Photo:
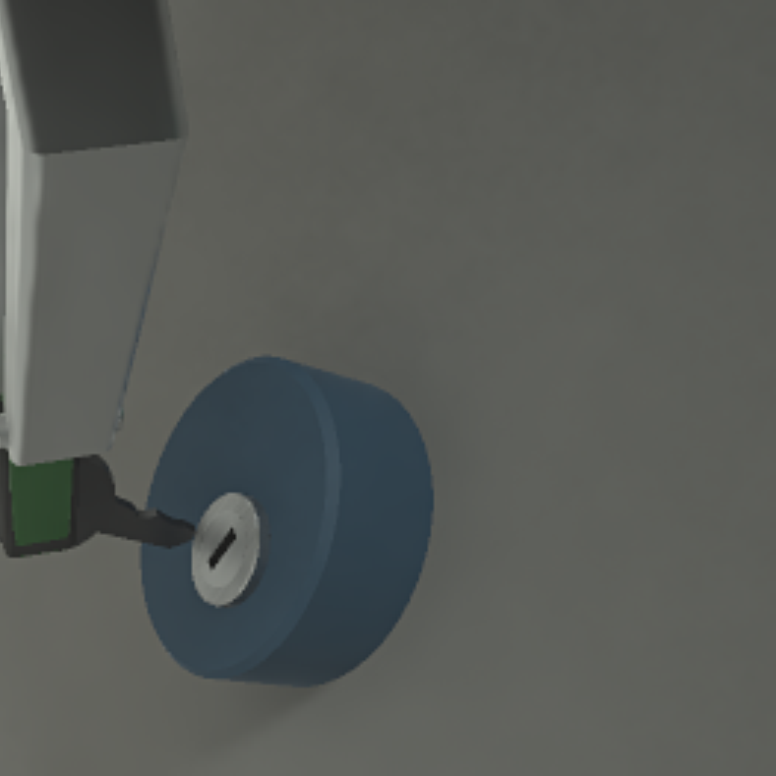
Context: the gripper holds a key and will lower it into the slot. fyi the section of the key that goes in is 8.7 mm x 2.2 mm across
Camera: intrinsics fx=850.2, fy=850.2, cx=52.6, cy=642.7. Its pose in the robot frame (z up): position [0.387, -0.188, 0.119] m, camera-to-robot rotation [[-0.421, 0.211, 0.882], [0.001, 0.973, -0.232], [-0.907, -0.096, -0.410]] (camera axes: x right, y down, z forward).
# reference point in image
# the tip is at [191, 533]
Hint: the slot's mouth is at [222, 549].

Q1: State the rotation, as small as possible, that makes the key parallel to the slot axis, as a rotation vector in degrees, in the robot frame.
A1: [-4, -2, 0]
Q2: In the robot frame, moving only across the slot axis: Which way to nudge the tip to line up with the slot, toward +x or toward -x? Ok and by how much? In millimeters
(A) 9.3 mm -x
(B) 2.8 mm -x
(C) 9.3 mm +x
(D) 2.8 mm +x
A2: A
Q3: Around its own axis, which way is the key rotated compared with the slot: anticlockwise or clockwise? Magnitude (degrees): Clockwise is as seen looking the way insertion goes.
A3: clockwise, 2 degrees
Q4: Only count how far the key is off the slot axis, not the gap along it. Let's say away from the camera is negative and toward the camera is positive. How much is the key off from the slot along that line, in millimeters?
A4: -11.1 mm
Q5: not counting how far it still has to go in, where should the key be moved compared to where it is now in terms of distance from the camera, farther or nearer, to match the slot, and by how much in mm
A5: nearer, 11.1 mm
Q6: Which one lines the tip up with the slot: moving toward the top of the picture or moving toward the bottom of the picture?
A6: down
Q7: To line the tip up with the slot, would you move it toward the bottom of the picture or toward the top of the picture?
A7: down
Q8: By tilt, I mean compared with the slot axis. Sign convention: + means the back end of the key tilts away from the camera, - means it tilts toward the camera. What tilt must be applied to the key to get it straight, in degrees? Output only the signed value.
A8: -4
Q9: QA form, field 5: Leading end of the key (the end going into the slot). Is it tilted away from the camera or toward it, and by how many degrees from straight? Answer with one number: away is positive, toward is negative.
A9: -4°
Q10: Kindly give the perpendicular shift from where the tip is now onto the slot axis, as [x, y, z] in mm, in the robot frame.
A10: [-9.3, 6.4, 0.0]
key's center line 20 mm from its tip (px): [102, 512]
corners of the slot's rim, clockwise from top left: [232, 526], [237, 537], [211, 571], [207, 560]
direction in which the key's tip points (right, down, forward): [0.92, 0.16, 0.35]
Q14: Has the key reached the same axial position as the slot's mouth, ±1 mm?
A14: yes
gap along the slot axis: 0.3 mm
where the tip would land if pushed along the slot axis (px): [193, 533]
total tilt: 5 degrees
